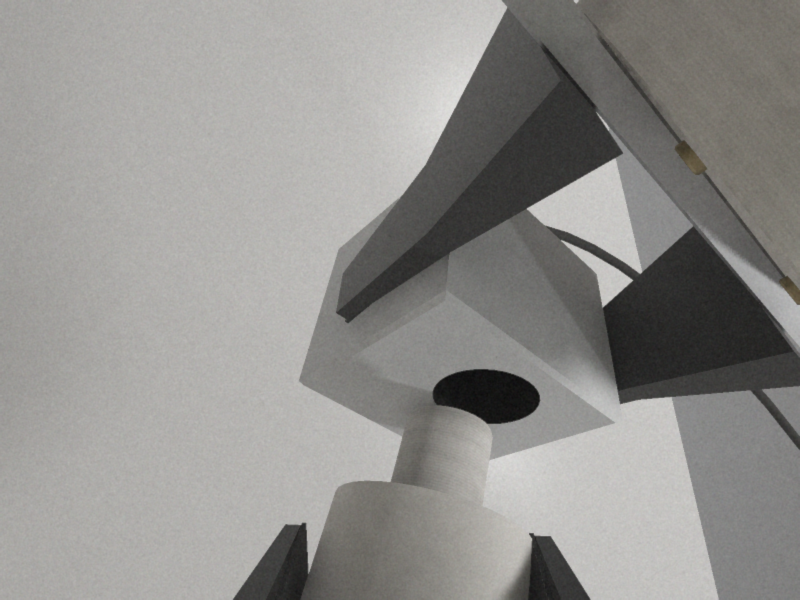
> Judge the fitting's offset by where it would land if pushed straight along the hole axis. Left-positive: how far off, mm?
7 mm
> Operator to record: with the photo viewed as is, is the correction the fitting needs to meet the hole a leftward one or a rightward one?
Rightward
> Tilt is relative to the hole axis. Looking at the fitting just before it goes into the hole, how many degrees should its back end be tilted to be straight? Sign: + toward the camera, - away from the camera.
+3°
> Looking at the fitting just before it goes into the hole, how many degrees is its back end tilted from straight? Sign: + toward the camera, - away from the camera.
-3°
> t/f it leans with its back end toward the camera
false
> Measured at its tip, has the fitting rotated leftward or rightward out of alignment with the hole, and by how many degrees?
Rightward, 7°
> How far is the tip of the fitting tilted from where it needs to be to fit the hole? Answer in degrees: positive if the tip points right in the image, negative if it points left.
+7°
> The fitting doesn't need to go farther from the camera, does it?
No, it doesn't.
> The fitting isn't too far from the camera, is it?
Yes, it is.
